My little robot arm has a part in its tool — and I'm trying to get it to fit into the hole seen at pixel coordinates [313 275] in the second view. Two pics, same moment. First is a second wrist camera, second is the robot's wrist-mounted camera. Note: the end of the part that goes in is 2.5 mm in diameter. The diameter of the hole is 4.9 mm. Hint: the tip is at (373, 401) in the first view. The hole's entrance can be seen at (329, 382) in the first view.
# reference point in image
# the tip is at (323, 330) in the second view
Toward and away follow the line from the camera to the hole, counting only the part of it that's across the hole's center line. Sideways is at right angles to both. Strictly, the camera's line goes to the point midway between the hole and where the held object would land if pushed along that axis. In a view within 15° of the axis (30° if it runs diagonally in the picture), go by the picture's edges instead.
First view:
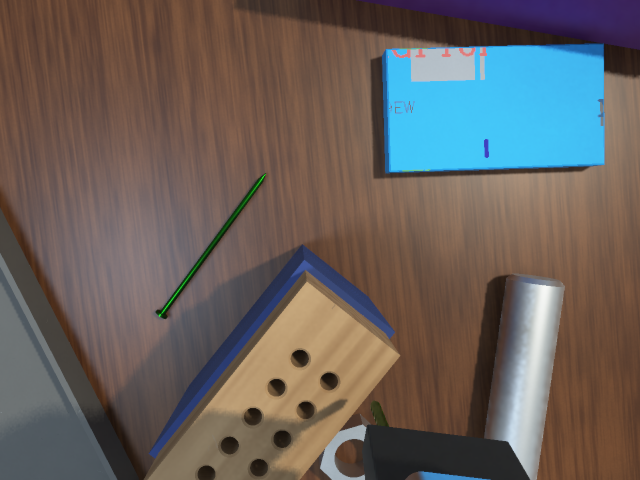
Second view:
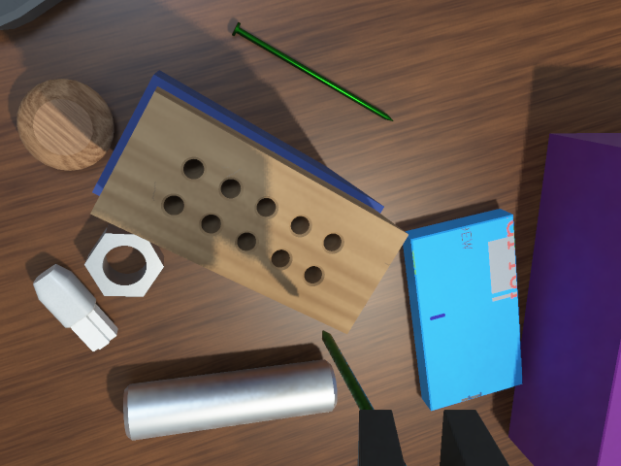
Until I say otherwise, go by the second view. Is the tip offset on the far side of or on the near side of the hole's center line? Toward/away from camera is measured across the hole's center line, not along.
Far side
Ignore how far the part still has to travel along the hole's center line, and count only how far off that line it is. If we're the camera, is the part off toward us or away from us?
away from us
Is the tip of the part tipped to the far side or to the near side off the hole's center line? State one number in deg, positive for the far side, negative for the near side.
0.0
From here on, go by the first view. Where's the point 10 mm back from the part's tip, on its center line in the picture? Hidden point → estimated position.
(378, 415)
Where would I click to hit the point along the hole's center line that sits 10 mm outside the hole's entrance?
(331, 394)
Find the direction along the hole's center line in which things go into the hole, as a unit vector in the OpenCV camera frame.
[-0.04, -0.06, 1.00]
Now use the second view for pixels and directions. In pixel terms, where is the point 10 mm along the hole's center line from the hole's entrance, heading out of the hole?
(322, 289)
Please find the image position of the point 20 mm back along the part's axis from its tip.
(345, 371)
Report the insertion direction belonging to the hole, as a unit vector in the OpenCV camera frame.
[-0.22, -0.28, 0.93]
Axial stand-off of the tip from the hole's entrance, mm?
11 mm
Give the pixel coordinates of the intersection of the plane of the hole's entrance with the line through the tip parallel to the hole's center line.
(313, 312)
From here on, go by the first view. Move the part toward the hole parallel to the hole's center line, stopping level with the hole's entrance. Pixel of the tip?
(368, 387)
